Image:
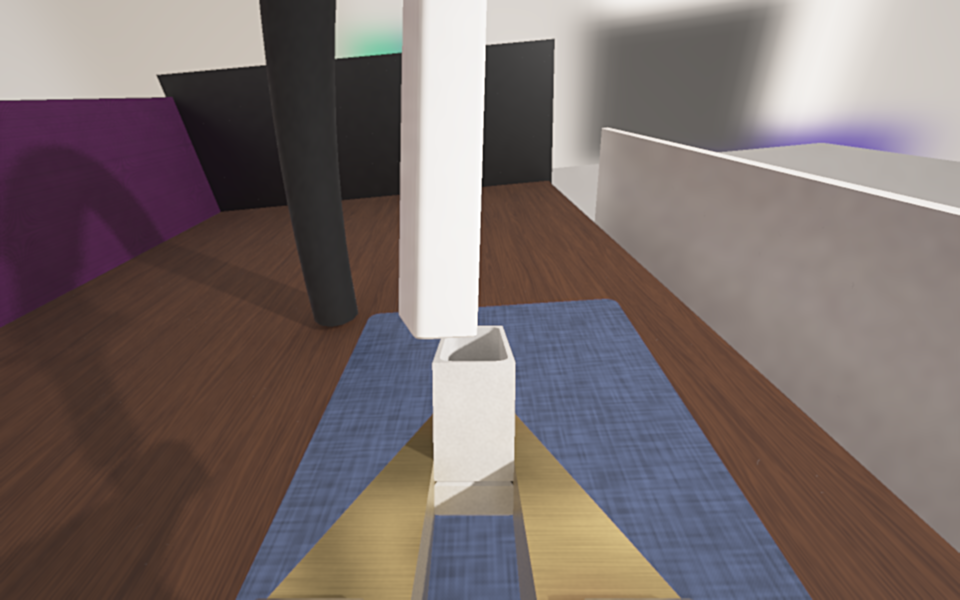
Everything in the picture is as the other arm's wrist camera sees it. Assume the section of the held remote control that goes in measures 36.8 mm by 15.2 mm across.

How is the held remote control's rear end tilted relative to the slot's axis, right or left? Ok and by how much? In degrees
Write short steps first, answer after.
Tip at (432, 324)
50 mm back along its center line: (436, 139)
If it were straight, that would be at (429, 137)
The difference has a component of 5.9 px right
At about 3.8 px/mm, that's 5.9 / 3.8 = 1.6 mm
Its rear end leans asin(1.6 / 50) = 2° that way, so its tip points left
Answer: right, 2 deg
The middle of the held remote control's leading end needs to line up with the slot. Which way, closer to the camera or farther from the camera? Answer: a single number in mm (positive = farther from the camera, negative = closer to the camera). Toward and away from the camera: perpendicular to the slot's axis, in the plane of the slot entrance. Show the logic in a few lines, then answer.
Tip at (432, 324), slot at (473, 340)
Gap along the axis ≈ 7.0 mm
Pushed straight in, it lands at (432, 349)
Its miss has a component of 7.8 px closer to the camera
Scale that way ≈ 0.92 px/mm
Offset = 7.8 / 0.92 = 8.5 mm
Answer: 8.5
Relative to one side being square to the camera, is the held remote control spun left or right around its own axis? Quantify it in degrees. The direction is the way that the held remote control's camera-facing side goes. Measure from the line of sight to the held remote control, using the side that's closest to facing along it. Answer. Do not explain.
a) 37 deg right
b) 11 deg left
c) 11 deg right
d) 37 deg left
c
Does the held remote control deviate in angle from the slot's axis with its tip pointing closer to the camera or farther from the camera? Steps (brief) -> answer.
If it were straight, the held remote control would be seen about 78° from end-on
It's seen about 80° from end-on
Its rear end leans 80 - 78 = 2° farther from the camera, so its tip points closer to the camera
Answer: closer
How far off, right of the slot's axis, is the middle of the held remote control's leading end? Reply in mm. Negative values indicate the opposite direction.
-12.0
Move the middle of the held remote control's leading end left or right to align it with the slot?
right
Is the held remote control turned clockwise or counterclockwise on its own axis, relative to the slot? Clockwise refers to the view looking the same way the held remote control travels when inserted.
counterclockwise
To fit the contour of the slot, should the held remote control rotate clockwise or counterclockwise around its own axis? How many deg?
clockwise, 17 deg
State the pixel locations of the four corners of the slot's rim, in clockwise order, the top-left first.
(449, 326), (498, 326), (509, 361), (438, 361)
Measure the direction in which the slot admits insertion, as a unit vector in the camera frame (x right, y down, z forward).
[0.00, 0.99, 0.12]
